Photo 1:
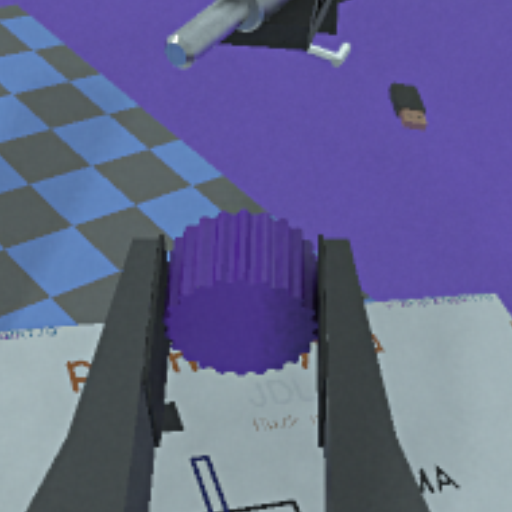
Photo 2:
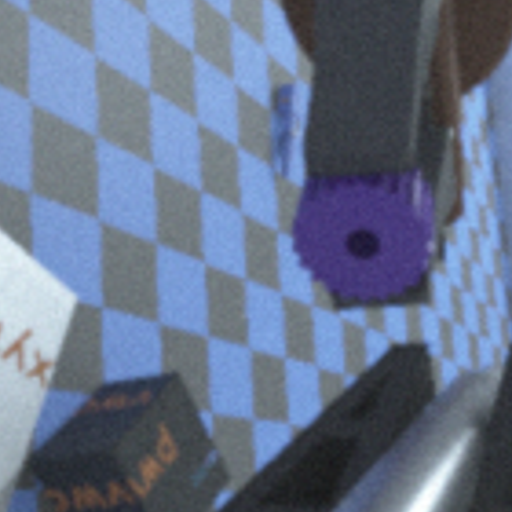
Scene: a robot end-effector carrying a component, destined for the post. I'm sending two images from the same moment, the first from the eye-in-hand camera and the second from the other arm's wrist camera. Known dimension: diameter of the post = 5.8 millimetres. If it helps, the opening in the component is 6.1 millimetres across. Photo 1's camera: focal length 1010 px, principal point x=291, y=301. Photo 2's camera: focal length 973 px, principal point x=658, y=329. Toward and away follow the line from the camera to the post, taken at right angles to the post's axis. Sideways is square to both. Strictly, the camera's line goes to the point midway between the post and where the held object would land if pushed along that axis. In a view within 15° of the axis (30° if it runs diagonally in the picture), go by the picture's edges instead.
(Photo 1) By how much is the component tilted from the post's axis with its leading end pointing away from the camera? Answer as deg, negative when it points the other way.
12.7
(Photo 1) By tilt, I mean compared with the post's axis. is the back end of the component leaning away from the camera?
no
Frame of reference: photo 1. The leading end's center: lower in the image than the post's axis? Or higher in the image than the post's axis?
lower
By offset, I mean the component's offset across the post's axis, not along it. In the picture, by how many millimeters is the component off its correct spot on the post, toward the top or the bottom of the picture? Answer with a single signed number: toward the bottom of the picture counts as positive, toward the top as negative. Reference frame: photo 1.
+31 mm
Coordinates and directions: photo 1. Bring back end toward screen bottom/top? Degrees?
Toward screen top, 26.7°
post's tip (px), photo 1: x=176, y=54
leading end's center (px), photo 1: x=243, y=261
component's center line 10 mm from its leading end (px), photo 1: x=241, y=309
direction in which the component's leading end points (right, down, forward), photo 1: [0.00, -0.77, 0.64]
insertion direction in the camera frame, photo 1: [0.48, -0.59, 0.65]
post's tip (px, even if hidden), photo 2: x=493, y=379
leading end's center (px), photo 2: x=362, y=244
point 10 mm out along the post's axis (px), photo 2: x=500, y=368
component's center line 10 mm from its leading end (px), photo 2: x=366, y=215
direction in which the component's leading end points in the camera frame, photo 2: [0.17, 0.58, -0.79]
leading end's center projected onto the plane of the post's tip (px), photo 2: x=338, y=248
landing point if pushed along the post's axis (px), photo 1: x=288, y=211
